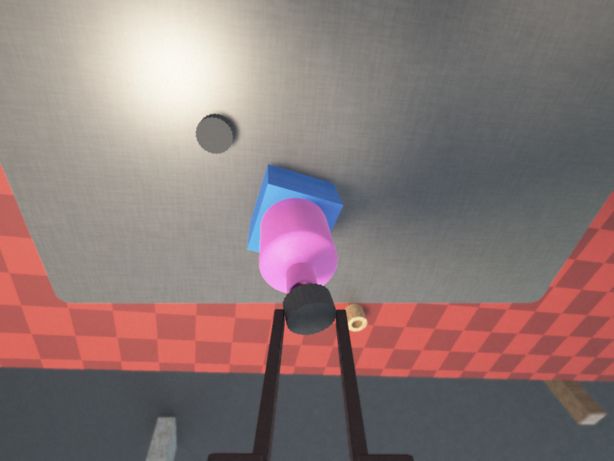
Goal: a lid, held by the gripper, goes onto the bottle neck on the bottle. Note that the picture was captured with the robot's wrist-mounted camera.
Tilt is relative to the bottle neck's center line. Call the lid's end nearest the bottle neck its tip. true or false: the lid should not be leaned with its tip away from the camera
false
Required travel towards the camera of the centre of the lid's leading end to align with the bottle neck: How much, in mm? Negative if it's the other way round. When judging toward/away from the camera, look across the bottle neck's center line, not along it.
-4.5
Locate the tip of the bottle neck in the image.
[302, 291]
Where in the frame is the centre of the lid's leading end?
[306, 300]
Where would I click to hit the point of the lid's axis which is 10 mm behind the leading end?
[311, 317]
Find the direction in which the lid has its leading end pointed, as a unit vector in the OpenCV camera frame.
[-0.22, -0.61, 0.76]
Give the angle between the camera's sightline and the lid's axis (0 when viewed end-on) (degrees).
52°
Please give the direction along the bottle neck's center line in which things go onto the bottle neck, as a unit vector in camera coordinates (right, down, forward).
[-0.11, -0.53, 0.84]
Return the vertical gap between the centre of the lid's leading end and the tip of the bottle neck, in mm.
11.3 mm
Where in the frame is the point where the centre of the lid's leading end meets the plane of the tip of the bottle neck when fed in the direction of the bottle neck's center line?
[304, 285]
